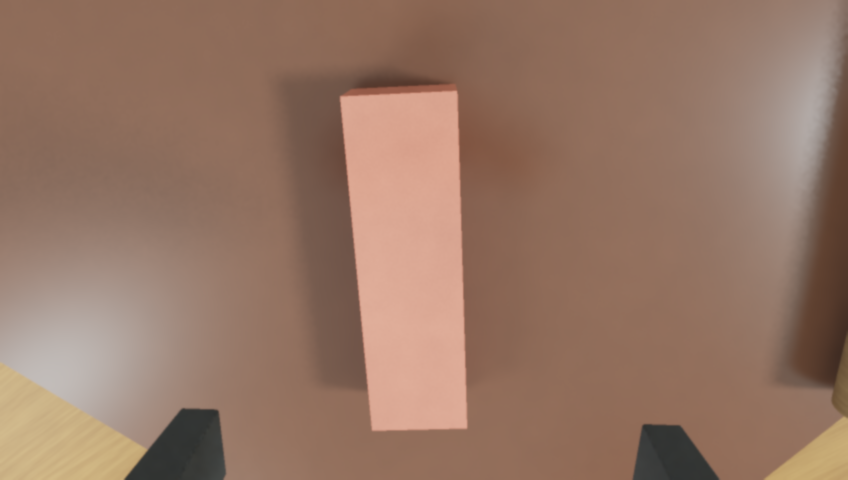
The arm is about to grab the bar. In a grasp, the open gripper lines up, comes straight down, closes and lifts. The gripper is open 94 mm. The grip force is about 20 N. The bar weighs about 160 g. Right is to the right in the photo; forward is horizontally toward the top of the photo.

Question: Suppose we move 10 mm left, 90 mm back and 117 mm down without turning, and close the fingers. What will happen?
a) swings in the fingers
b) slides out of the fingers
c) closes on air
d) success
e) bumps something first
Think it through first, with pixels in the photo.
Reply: Open fingertips: (312, 433) and (512, 440)
Their height above the table: 17 mm
Way in: clear.
Between the pads: nothing. They close 3 mm to the side of it.
Answer: c

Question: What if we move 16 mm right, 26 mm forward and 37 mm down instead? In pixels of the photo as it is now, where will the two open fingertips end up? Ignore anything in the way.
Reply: (316, 274) and (664, 285)

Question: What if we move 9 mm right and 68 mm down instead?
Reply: (320, 308) and (598, 317)

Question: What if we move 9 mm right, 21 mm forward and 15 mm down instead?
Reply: (271, 331) and (666, 343)

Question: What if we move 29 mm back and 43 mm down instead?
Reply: (281, 429) and (581, 439)

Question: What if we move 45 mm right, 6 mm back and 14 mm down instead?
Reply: (421, 427) and (796, 440)
